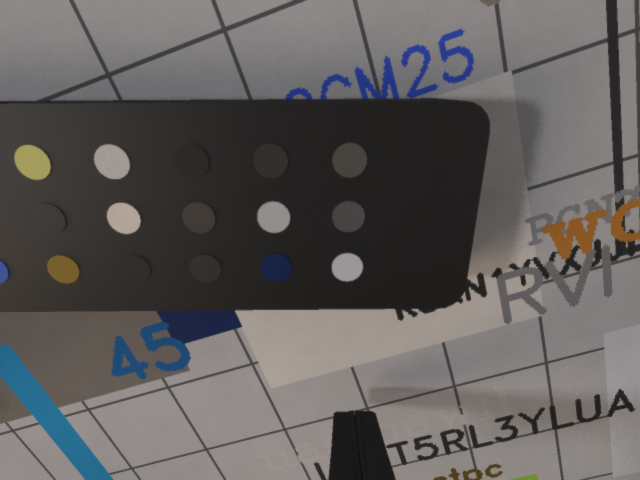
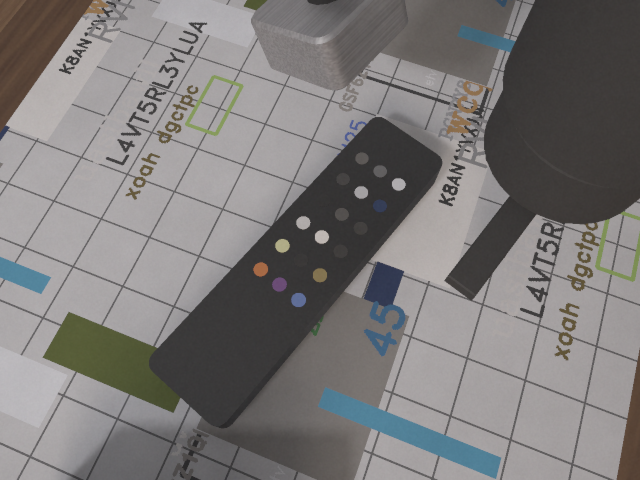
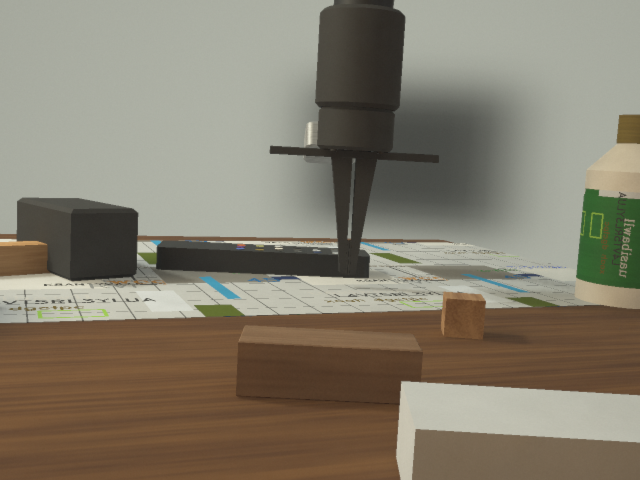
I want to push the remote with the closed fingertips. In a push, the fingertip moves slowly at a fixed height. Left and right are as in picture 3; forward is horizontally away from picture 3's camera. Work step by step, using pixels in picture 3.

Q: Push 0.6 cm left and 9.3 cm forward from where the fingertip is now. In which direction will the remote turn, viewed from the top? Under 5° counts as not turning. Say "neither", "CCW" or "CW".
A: Center of mass: (264, 259)
Path: (347, 274) to (336, 257)
Looking along the push, its line passes 6.4 cm right of the center of mass.
Pushing on the right turns it counterclockwise.
Answer: CCW
